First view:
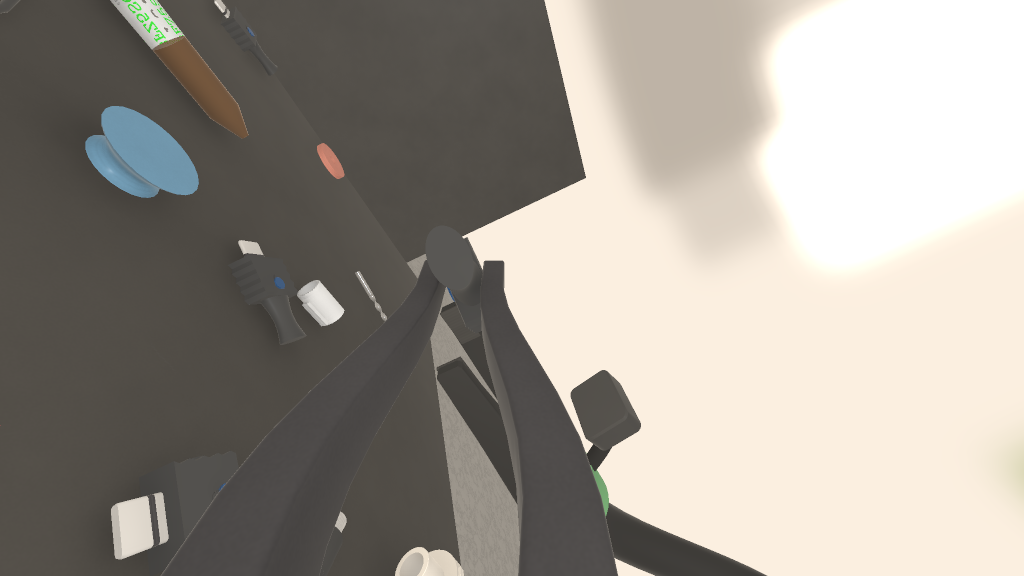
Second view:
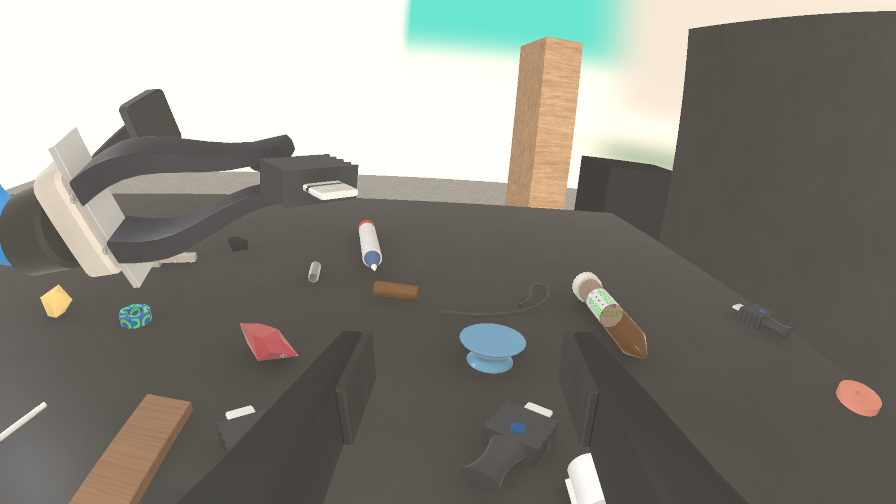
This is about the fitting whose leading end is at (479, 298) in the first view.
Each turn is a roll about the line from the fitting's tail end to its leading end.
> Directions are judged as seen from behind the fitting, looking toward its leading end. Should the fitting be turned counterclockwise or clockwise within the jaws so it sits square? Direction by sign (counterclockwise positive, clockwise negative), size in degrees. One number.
-24.5
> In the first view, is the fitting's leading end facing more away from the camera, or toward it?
away
